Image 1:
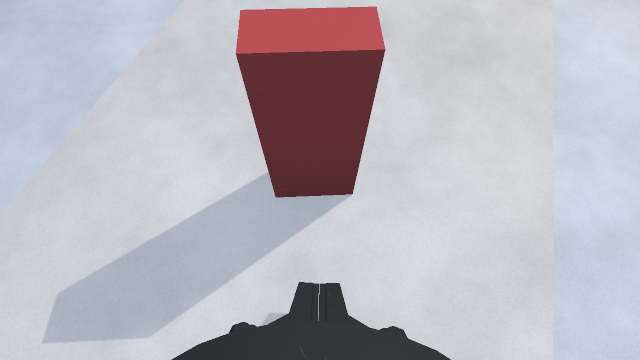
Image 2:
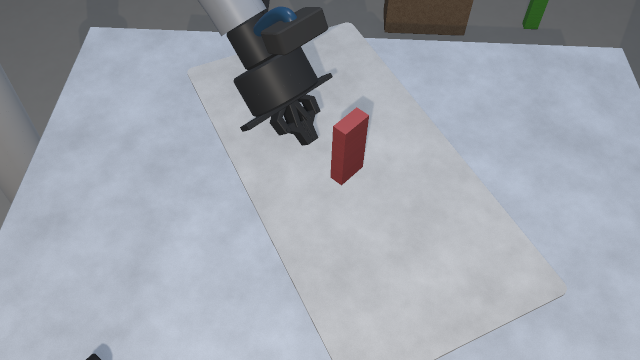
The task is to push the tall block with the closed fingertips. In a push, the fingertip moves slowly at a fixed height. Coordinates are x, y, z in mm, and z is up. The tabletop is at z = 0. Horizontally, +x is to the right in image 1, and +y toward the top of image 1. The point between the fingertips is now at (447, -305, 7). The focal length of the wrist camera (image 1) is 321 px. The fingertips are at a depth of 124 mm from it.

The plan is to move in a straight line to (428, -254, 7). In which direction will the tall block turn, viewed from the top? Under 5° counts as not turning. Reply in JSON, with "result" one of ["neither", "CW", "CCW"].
{"result": "CW"}

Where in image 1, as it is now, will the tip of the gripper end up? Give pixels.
(278, 182)

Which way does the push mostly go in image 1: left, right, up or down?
up
